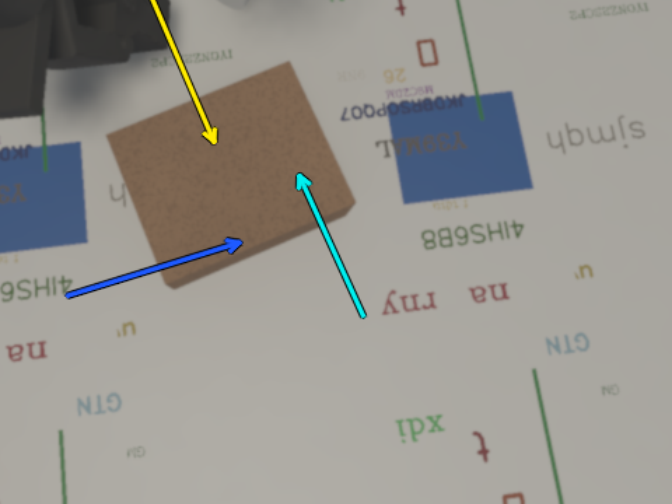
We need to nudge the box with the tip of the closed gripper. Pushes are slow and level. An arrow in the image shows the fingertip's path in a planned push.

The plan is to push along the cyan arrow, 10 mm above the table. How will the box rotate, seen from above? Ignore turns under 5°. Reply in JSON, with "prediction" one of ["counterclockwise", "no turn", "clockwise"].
{"prediction": "counterclockwise"}
